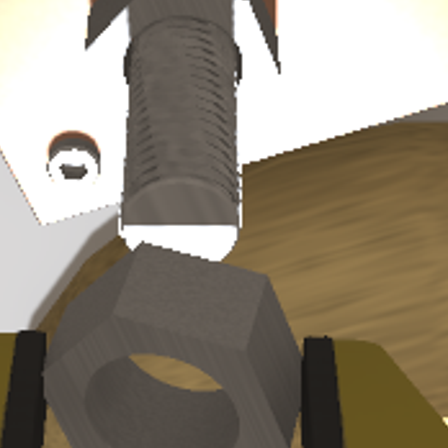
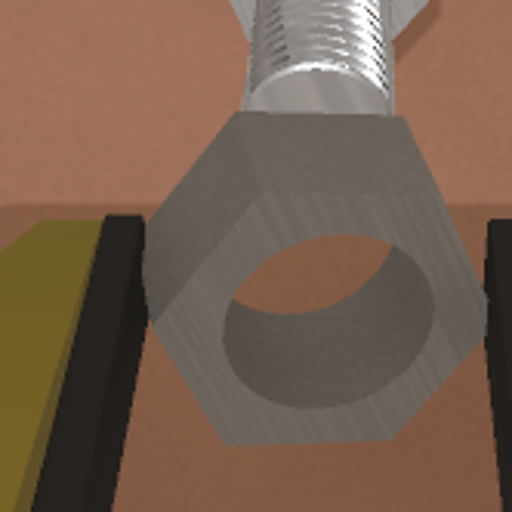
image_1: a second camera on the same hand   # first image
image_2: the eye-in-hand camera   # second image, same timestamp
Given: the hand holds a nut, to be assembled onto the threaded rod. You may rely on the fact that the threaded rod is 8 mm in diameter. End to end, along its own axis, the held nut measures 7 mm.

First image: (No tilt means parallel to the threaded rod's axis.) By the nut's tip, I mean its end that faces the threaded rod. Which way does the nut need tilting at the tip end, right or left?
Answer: Left

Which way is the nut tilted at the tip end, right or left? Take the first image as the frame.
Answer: Right

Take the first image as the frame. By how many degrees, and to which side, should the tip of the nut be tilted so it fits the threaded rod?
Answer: 13° to the left
